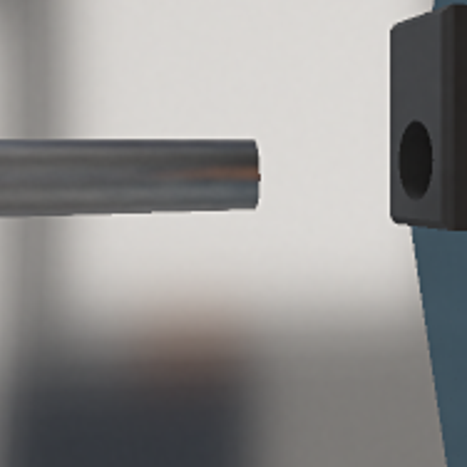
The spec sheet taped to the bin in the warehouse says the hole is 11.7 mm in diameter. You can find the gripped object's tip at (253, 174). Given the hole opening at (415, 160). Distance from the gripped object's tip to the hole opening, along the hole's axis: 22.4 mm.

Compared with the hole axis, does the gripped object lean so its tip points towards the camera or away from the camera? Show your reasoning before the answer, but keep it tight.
If it were straight, the gripped object would be seen about 75° from end-on
It's seen about 80° from end-on
Its rear end leans 80 - 75 = 5° away from the camera, so its tip points towards the camera
Answer: Towards

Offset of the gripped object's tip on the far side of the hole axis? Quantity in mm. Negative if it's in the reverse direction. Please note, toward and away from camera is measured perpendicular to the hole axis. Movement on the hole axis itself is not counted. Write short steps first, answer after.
Tip at (253, 174), hole at (415, 160)
Gap along the axis ≈ 22.4 mm
Pushed straight in, it lands at (402, 173)
Its miss has a component of 12.7 px away from the camera
Scale that way ≈ 2.83 px/mm
Offset = 12.7 / 2.83 = 4.5 mm
Answer: 4.5
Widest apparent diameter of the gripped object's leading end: 71 px
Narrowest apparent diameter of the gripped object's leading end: 12 px
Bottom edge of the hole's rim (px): (415, 200)
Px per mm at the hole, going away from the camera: 2.9
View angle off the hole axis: 65°
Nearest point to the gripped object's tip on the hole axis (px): (262, 159)
